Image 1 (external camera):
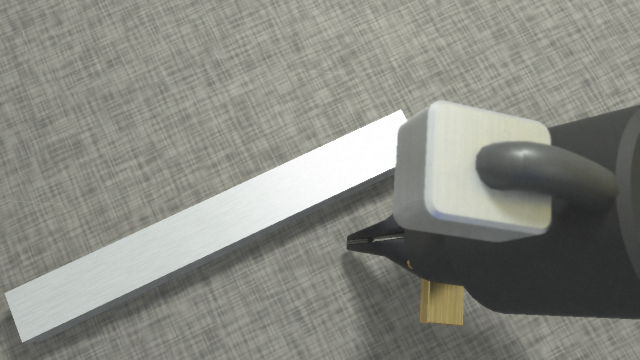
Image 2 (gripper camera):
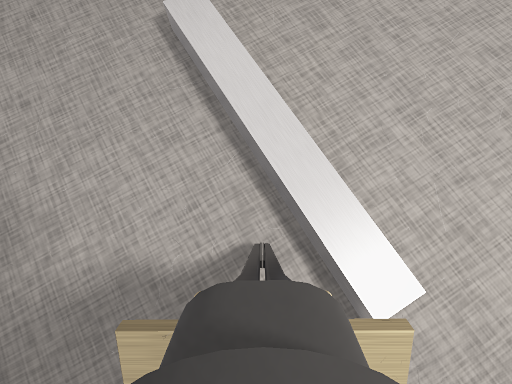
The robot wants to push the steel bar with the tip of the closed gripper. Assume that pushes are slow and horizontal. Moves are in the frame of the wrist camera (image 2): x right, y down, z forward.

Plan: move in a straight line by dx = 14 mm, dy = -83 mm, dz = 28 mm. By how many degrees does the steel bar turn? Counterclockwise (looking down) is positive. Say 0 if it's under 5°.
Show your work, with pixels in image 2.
The push goes from [262, 246] to [282, 113].
In image 2, it goes mostly up.
The center of mass is at [268, 129].
The push's line passes right of the center of mass.
Pushing up, right of the center of mass, turns it counterclockwise.
Answer: 11

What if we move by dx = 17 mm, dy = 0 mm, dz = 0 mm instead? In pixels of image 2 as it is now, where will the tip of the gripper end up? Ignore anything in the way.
[292, 246]

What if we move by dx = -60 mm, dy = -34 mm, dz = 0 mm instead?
[156, 185]

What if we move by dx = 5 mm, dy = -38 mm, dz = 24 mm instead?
[268, 180]
